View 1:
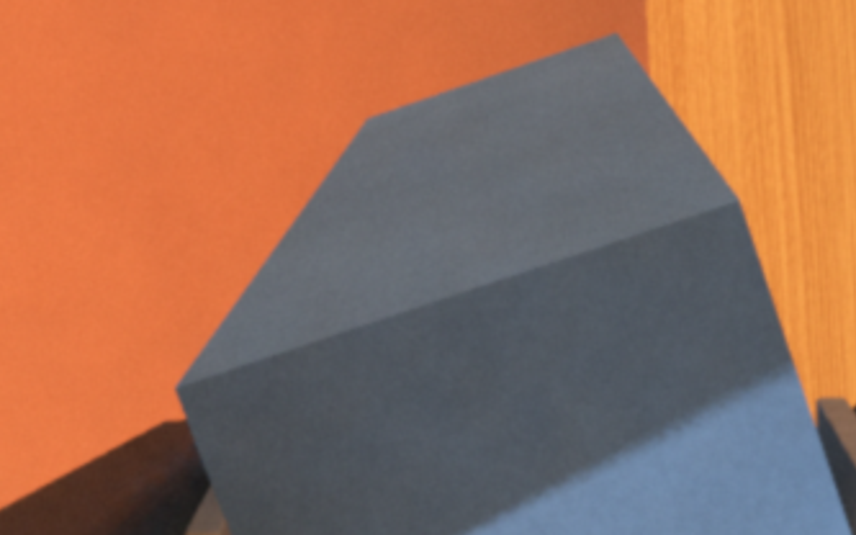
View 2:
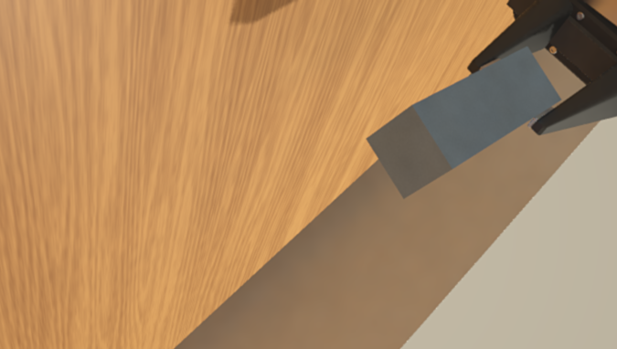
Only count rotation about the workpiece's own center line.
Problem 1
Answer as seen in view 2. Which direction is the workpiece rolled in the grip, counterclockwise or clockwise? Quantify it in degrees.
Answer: 17 deg clockwise

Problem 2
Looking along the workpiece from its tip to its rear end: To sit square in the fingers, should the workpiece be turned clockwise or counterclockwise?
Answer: counterclockwise

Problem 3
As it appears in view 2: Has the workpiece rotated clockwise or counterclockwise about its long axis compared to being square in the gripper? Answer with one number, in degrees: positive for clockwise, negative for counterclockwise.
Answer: 17

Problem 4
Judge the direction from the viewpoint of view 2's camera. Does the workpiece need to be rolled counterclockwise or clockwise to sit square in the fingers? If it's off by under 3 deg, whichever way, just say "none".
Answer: counterclockwise
